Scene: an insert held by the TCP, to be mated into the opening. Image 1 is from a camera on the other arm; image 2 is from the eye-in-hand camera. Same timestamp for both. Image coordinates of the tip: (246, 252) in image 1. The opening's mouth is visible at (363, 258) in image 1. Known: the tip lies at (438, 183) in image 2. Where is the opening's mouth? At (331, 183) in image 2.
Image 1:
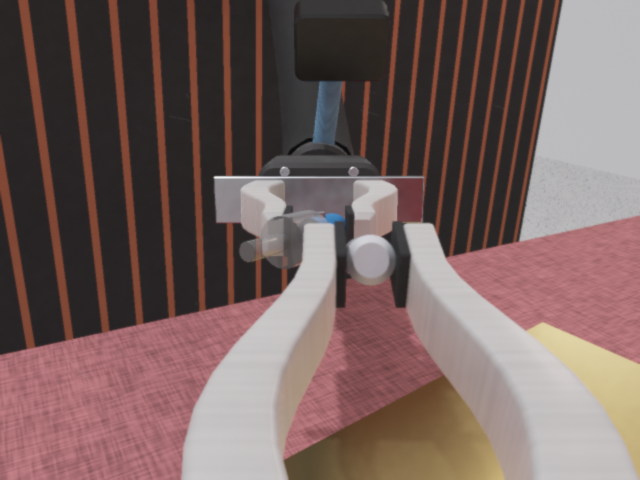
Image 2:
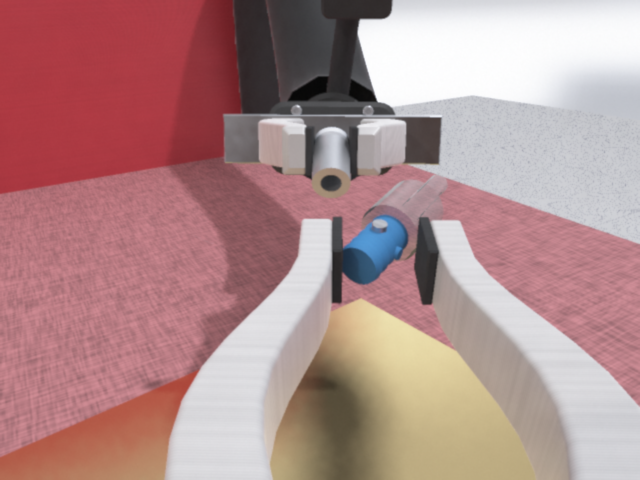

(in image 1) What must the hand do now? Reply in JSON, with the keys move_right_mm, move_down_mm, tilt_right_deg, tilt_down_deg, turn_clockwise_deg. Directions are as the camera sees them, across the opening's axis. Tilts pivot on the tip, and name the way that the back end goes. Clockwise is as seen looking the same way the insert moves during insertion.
{"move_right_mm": 32.9, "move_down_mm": 1.7, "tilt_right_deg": -31, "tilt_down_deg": 10, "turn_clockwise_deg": 0}
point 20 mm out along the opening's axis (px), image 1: (358, 257)
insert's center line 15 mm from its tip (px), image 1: (277, 243)
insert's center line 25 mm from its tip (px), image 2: (403, 219)
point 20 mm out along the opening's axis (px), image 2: (330, 227)
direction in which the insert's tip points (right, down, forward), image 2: [0.54, -0.47, 0.70]
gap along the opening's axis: 1.7 mm
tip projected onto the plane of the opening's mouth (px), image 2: (438, 179)
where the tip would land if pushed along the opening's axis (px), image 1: (246, 252)
